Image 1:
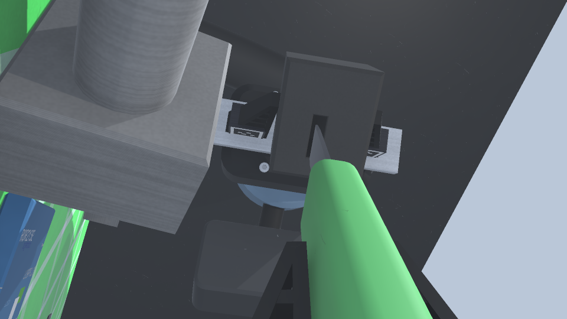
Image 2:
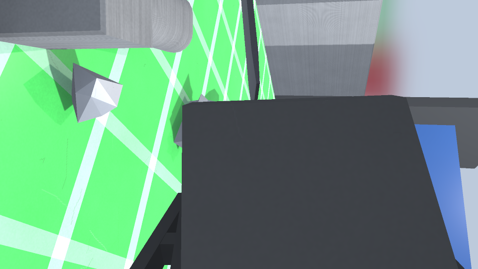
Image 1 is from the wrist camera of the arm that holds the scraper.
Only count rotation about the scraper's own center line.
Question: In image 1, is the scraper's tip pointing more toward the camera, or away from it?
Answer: Away
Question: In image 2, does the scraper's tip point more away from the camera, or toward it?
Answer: Toward
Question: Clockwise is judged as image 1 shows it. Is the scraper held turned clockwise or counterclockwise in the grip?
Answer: Clockwise
